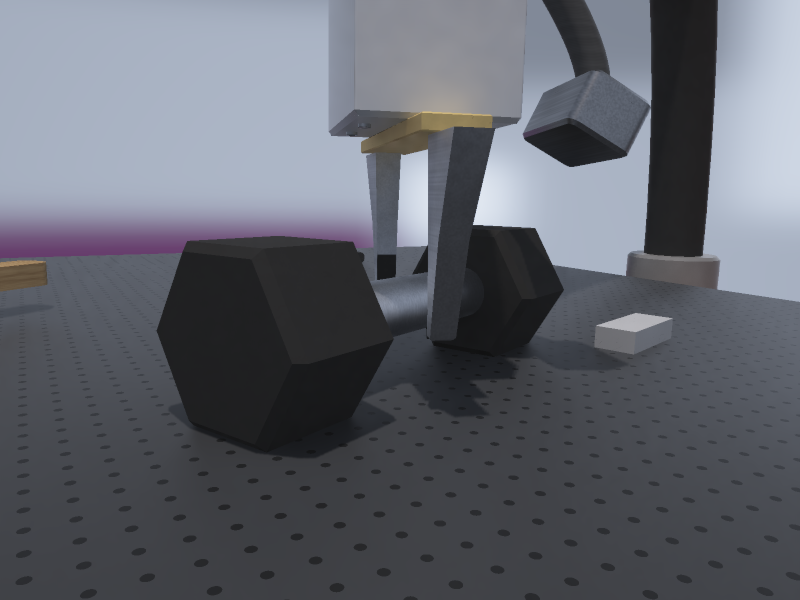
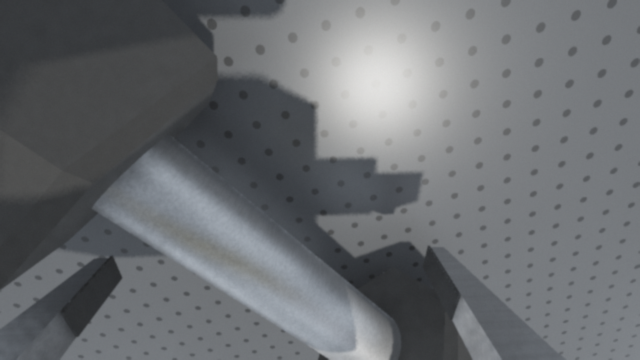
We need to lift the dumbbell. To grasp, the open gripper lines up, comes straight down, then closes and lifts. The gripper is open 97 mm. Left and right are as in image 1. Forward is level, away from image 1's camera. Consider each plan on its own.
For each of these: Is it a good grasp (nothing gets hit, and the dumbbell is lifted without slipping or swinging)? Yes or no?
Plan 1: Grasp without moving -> No
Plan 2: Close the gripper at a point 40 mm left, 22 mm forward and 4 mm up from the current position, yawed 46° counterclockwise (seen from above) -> No
